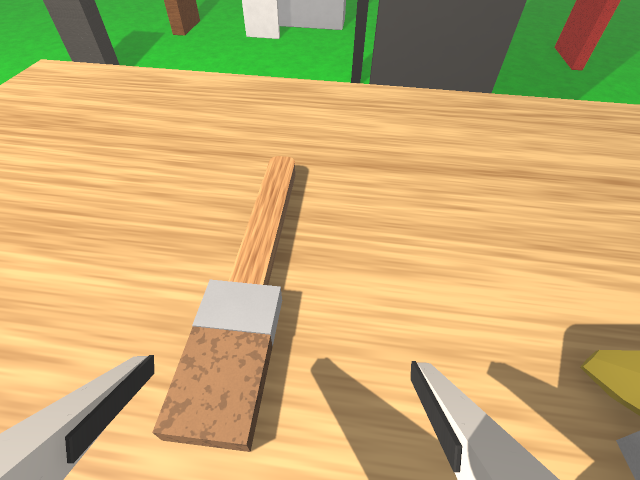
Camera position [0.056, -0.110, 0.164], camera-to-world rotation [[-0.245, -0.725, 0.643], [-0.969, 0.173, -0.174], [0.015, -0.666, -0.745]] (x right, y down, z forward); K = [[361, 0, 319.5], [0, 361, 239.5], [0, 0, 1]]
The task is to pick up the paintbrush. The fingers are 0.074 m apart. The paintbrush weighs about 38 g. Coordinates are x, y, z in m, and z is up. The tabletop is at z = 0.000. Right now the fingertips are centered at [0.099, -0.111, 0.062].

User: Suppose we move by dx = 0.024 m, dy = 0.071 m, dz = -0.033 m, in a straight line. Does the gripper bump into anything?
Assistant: No.

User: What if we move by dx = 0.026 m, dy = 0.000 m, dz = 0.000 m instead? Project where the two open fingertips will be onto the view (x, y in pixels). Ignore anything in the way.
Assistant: [158, 290] and [378, 295]

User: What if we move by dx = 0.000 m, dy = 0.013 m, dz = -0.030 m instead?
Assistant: [144, 408] and [358, 413]
